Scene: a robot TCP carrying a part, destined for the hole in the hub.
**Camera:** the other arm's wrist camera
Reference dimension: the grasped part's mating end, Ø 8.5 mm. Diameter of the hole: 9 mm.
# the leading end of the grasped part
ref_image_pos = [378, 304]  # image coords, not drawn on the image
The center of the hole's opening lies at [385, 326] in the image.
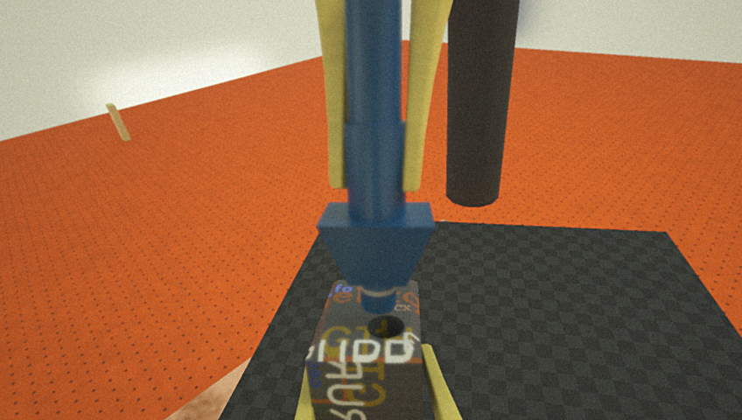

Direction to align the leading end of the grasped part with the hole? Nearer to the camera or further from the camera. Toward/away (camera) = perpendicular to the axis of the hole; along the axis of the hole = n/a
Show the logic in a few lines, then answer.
Leading end at [378, 304], hole at [385, 326]
Gap along the axis ≈ 5.2 mm
Pushed straight in, it lands at [379, 322]
Its miss has a component of 4.0 px further from the camera
Scale that way ≈ 2.55 px/mm
Offset = 4.0 / 2.55 = 1.6 mm
=> Nearer
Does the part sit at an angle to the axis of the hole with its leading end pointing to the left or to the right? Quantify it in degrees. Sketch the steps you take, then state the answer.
Leading end at [378, 304]
50 mm back along its center line: [374, 84]
If it were straight, that would be at [365, 84]
The difference has a component of 9.2 px to the right
At about 5.13 px/mm, that's 9.2 / 5.13 = 1.8 mm
Its back end leans asin(1.8 / 50) = 2° that way, so its leading end points to the left
=> Left, 2 deg
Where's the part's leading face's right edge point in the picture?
[395, 304]
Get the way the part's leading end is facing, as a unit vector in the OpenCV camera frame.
[0.02, 0.94, 0.34]
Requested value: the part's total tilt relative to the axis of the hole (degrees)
2 deg
